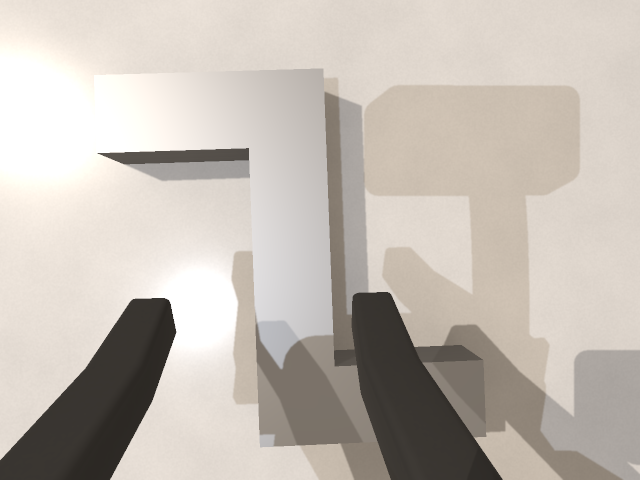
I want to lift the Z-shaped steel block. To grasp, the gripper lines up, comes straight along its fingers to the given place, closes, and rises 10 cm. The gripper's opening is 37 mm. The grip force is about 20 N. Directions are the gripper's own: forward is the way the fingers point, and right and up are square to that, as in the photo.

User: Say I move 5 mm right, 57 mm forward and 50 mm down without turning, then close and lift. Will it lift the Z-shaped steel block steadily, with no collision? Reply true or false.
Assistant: false

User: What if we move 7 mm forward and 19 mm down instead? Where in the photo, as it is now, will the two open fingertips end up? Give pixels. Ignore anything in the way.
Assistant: [193, 360] and [347, 356]

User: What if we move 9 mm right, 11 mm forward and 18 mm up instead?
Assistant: [215, 216] and [393, 212]

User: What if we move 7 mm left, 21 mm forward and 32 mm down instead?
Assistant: [185, 360] and [318, 356]

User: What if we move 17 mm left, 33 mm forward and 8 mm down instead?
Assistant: [144, 264] and [279, 261]

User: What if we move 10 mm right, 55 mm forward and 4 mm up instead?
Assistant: [247, 188] and [369, 185]

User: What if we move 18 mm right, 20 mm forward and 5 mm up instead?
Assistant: [264, 244] and [419, 240]
